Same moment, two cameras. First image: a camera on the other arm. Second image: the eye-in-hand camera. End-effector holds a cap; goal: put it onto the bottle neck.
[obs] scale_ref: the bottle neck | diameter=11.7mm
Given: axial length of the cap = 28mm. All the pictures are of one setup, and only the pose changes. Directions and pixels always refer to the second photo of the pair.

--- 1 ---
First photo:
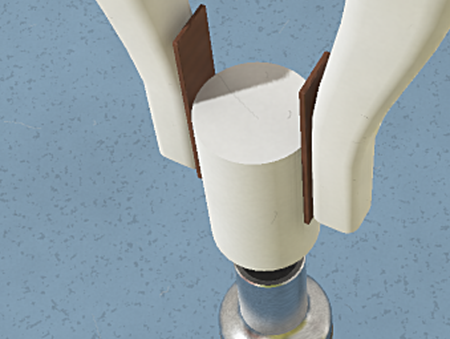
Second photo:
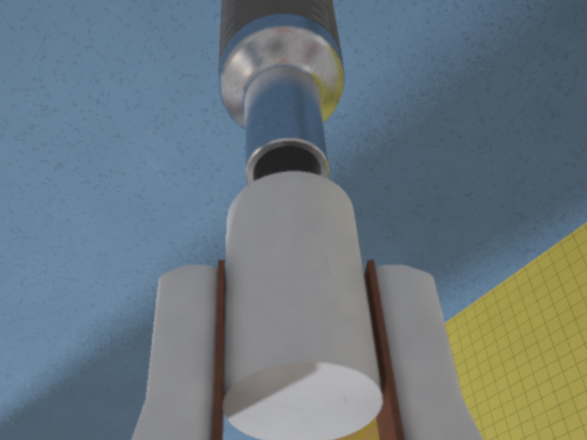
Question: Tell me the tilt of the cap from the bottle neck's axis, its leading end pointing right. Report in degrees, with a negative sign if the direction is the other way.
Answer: 0
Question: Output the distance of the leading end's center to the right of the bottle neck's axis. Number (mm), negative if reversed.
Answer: 0.0
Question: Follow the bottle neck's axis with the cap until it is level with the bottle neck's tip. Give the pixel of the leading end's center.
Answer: (287, 174)
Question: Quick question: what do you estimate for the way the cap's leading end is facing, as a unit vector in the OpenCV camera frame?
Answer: [0.00, -0.80, 0.61]

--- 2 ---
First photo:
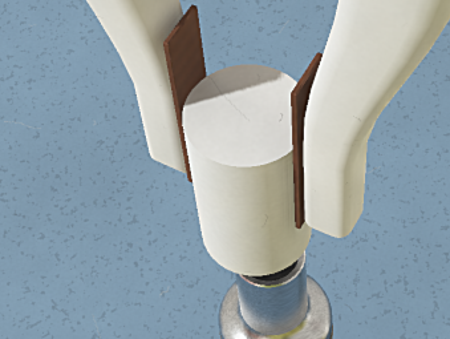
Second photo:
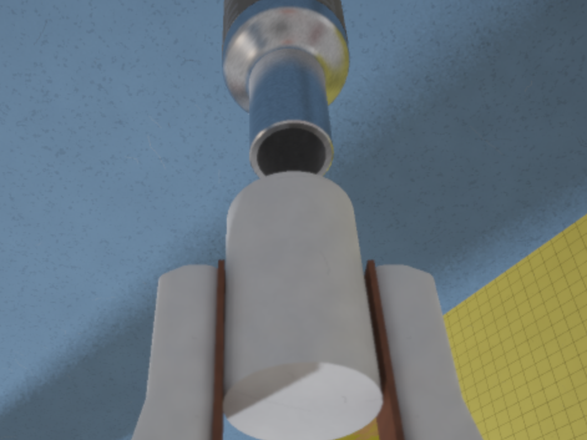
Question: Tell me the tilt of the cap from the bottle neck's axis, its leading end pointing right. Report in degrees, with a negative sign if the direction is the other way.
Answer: 0
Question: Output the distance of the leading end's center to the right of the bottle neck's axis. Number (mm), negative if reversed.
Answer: -0.7
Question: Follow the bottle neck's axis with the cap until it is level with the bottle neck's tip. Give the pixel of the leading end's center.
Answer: (287, 168)
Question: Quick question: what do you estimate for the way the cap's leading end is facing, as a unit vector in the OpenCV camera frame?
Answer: [0.00, -0.80, 0.61]

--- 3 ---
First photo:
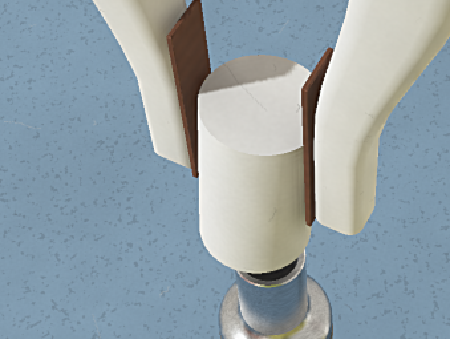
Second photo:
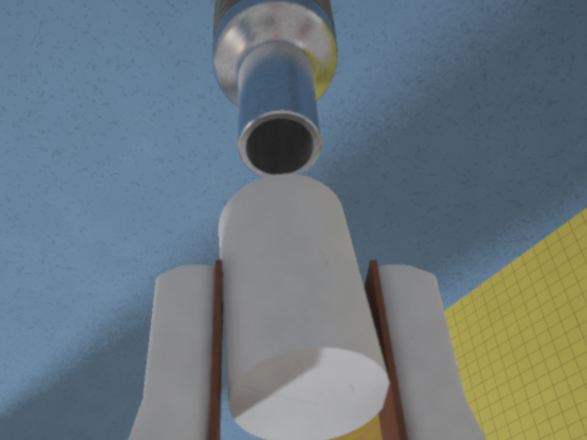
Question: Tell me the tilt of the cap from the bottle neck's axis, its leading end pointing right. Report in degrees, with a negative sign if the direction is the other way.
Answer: -4
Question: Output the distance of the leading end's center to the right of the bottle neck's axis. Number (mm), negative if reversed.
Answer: -0.4
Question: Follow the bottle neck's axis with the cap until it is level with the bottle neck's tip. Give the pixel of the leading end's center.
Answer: (277, 163)
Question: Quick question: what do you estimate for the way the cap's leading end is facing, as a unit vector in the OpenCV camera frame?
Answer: [-0.06, -0.74, 0.67]

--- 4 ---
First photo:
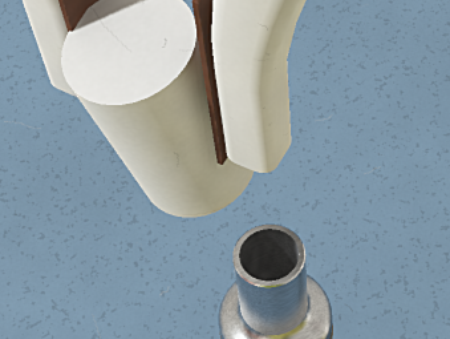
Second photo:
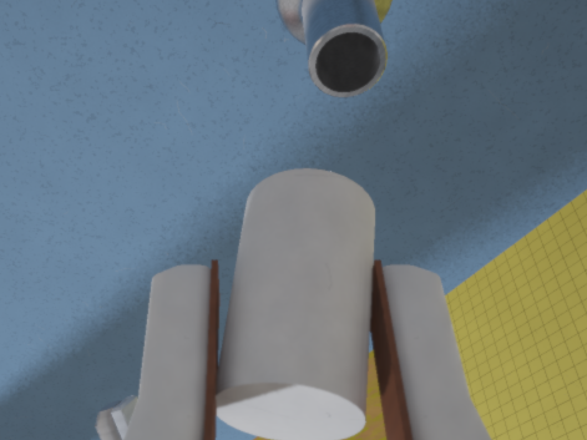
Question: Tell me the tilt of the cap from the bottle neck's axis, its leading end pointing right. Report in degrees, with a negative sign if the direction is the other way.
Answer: 9
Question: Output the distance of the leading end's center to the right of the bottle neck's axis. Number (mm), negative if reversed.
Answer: -7.8
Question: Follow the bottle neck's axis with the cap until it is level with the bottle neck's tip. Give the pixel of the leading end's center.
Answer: (298, 92)
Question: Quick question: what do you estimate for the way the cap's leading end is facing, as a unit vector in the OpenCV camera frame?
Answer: [0.14, -0.87, 0.48]

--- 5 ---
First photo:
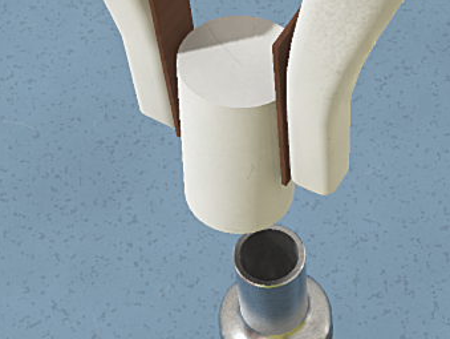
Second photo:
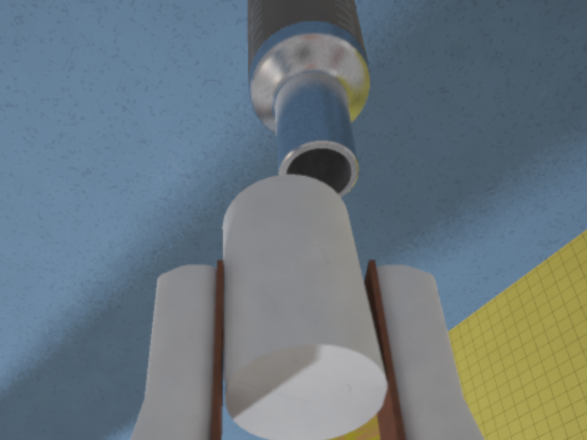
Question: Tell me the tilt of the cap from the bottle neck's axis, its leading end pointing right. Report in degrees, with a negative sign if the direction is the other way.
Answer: -2
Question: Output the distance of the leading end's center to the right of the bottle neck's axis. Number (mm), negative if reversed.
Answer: -5.2
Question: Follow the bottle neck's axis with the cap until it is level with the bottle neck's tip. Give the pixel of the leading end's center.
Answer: (281, 166)
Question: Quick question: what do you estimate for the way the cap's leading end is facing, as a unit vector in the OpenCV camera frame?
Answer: [-0.03, -0.73, 0.68]

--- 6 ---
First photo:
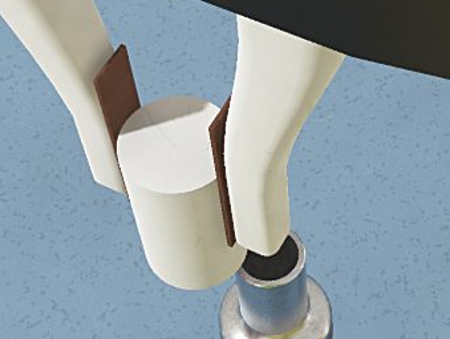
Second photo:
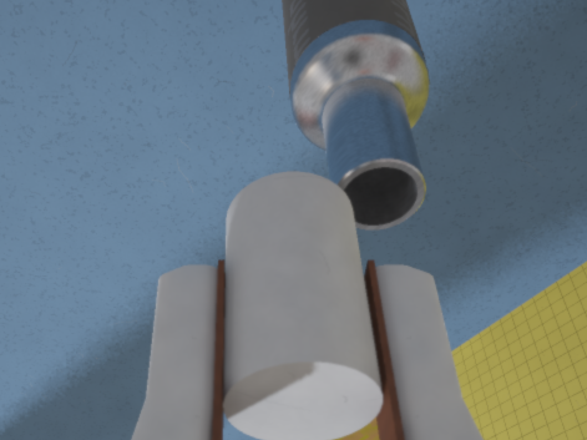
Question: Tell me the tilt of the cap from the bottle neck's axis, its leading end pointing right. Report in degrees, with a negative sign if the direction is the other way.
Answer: 0
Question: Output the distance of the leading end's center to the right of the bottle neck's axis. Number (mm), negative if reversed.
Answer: -11.7
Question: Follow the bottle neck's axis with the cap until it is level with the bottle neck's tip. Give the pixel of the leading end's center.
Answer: (289, 219)
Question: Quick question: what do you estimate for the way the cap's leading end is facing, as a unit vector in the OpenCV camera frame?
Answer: [0.00, -0.79, 0.61]
